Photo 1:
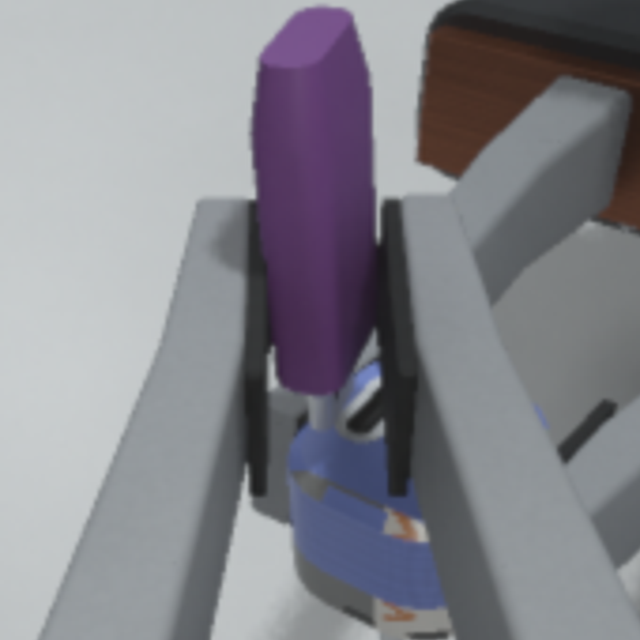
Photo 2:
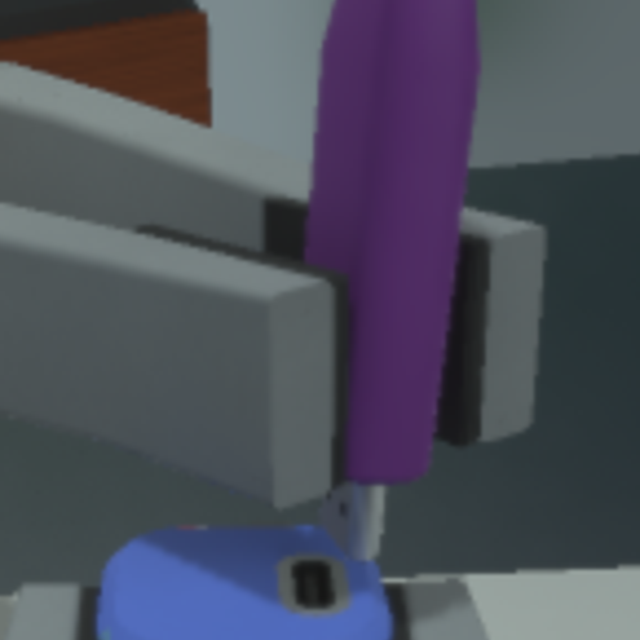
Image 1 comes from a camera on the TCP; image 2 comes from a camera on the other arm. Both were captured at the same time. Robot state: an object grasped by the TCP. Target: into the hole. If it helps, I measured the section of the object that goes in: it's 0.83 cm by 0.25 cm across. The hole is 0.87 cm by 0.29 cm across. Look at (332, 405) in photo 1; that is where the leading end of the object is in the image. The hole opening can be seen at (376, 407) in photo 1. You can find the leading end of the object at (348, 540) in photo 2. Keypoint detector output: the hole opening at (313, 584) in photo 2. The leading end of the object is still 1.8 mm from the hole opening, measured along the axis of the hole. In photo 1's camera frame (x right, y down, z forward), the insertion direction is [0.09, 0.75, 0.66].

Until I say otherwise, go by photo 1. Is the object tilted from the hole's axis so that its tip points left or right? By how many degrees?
Right, 2.1°
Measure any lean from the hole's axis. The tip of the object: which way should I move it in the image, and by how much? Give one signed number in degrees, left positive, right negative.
2.1°
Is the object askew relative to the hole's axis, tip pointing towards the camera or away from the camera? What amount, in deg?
Towards, 1.3°
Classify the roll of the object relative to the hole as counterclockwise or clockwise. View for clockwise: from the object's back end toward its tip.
Counterclockwise
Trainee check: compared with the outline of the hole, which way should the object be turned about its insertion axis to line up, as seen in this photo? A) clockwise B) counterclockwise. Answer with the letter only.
A
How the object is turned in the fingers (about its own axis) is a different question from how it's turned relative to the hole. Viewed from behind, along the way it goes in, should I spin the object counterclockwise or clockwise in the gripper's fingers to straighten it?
counterclockwise
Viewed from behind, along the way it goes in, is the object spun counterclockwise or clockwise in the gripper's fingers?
clockwise
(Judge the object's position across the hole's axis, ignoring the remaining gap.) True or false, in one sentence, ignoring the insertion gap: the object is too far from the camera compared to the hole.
False, it is not too far from the camera.
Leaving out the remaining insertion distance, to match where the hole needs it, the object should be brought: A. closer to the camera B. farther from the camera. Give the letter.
B
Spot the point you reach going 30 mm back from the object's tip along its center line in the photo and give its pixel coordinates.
(313, 135)
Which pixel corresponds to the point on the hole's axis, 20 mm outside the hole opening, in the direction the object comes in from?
(377, 243)
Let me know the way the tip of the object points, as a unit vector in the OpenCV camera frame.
[0.12, 0.76, 0.64]
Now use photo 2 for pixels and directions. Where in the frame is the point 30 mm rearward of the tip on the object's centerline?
(392, 106)
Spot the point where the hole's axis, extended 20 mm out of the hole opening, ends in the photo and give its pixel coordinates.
(325, 309)
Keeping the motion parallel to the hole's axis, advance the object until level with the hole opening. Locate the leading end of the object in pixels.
(346, 563)
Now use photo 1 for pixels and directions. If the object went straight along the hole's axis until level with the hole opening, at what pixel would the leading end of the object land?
(333, 419)
